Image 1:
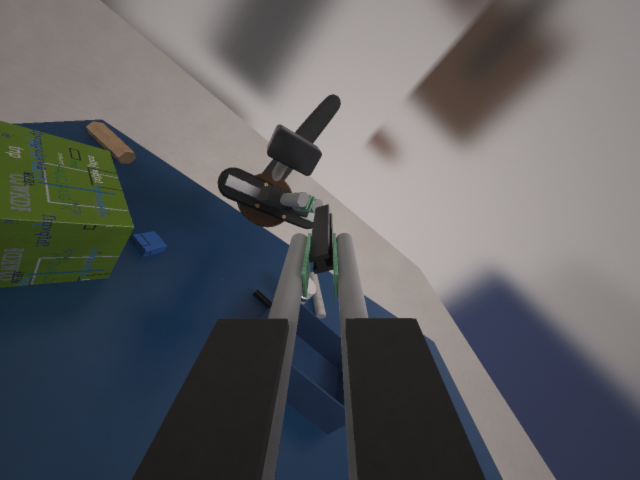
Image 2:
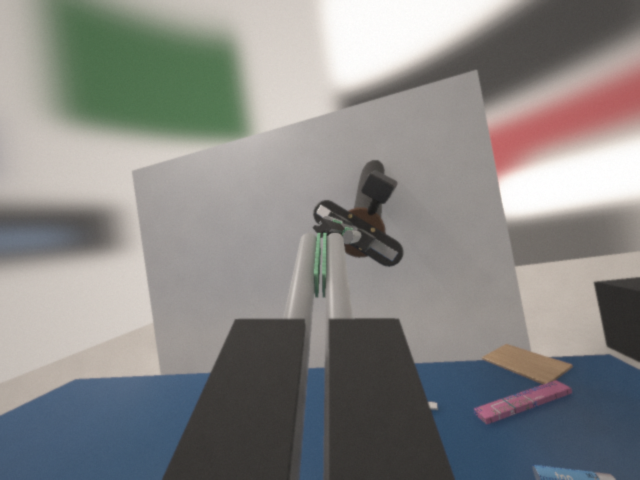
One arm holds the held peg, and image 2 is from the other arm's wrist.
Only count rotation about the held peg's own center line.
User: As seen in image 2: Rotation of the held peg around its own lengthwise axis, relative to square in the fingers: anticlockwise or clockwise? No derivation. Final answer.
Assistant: Clockwise
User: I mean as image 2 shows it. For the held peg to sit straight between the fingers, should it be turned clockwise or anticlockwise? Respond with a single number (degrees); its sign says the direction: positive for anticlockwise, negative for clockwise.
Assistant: 17
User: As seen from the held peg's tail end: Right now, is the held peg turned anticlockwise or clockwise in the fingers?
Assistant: Anticlockwise
